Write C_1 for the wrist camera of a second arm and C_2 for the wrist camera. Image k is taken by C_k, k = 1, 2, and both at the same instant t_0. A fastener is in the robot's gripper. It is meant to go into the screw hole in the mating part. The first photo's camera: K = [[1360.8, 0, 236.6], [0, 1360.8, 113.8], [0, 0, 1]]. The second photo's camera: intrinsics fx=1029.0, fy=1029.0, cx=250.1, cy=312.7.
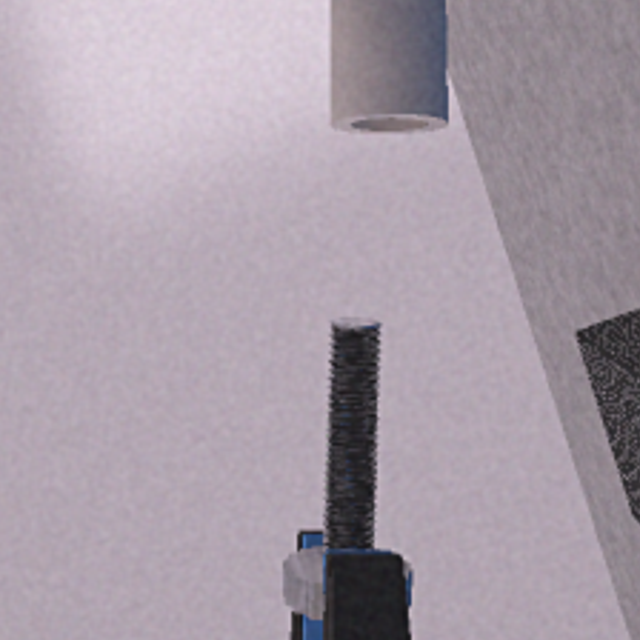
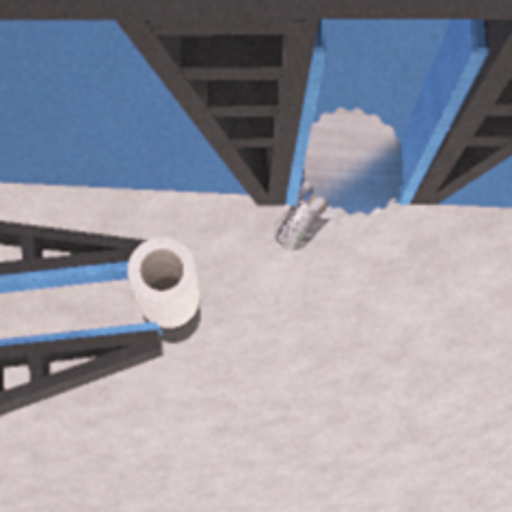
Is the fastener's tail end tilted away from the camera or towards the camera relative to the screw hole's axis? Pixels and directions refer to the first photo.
away
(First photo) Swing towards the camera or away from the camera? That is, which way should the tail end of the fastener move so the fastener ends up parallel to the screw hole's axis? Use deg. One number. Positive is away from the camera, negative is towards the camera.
-11
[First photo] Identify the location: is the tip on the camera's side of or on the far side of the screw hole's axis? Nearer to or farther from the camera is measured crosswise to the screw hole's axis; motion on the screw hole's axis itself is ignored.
far side
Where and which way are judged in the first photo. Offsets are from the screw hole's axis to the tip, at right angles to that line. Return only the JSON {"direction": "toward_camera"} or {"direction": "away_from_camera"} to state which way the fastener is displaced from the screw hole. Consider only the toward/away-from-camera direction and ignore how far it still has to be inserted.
{"direction": "away_from_camera"}
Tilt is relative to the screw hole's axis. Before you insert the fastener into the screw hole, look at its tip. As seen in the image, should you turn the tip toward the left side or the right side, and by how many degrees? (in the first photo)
The left side, 2 degrees
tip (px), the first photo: [355, 321]
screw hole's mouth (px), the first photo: [389, 124]
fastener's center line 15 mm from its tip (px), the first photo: [350, 482]
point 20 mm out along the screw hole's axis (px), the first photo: [392, 372]
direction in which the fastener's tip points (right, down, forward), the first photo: [0.03, -1.00, -0.01]
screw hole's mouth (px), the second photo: [161, 269]
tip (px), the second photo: [291, 233]
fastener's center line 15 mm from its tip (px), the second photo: [324, 195]
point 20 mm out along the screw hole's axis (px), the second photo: [151, 227]
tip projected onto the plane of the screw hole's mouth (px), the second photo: [285, 265]
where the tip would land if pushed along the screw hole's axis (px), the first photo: [354, 157]
